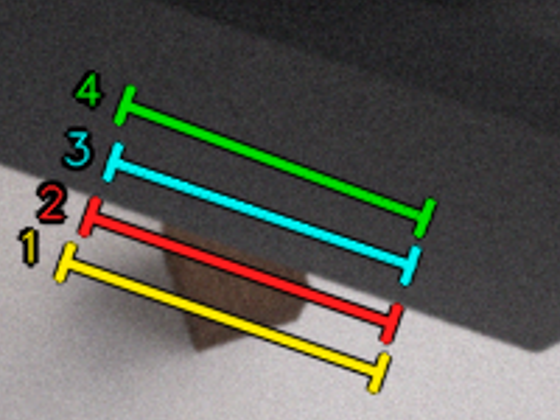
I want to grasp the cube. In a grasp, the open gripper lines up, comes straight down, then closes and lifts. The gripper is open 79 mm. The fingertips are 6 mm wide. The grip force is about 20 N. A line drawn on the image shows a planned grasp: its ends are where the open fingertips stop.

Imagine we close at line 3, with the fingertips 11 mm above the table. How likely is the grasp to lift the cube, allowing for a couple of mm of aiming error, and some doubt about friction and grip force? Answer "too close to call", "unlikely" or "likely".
unlikely
